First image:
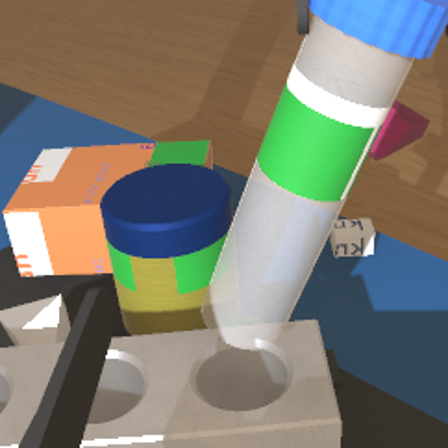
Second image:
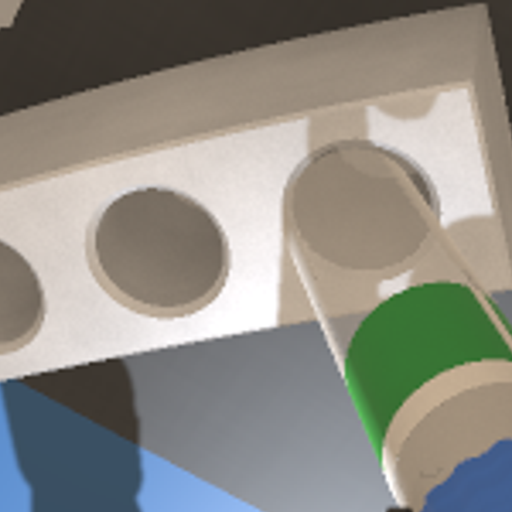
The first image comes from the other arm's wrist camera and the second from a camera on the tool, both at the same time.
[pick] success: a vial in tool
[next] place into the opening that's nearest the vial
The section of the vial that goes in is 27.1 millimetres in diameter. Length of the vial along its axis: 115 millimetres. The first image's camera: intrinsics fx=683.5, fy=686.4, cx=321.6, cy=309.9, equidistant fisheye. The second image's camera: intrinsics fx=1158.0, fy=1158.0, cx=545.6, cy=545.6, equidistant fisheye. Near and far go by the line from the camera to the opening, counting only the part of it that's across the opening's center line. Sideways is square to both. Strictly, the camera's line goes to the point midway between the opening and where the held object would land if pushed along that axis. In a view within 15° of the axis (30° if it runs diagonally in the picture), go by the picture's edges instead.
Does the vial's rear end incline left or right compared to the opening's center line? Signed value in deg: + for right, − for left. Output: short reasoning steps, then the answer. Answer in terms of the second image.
Tip at (347, 210)
50 mm back along its center line: (416, 335)
If it were straight, that would be at (304, 347)
The difference has a component of 104.4 px right
At about 6.16 px/mm, that's 104.4 / 6.16 = 16.9 mm
Its rear end leans asin(16.9 / 50) = 20° that way, so its tip points left
Final answer: 20
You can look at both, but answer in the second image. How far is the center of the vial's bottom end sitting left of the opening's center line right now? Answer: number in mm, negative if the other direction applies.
2.6
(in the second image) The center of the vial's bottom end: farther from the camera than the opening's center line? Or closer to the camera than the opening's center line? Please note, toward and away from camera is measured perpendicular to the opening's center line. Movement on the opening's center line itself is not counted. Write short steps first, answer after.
The second image: tip at (347, 210), opening at (360, 213)
The first image: tip at (241, 321), opening at (241, 372)
Let g be the gap along the axis, d the offset away from the second image's camera, and s the offset to the right in the second image
s ≈ -2.6 mm
In the second image it looks 0.3 mm out along the axis: 0.46 g + 0.89 d + 0.01 s = 0.3
In the first image it looks 16.3 mm out along the axis: 0.72 g - 0.6 d - 0.35 s = 16.3
Solving: g = 15.2 mm, d = -7.5 mm
Final answer: Closer
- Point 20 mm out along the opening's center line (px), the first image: (237, 325)
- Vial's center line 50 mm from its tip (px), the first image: (295, 193)
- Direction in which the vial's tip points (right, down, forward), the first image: [-0.37, 0.72, 0.59]
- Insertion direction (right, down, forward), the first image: [-0.01, 0.78, 0.63]
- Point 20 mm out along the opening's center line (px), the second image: (346, 257)
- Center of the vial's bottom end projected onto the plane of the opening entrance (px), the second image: (358, 179)
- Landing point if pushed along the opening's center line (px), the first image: (244, 356)
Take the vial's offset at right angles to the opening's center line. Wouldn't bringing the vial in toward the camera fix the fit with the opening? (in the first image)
Yes
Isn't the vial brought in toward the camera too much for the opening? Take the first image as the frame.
No
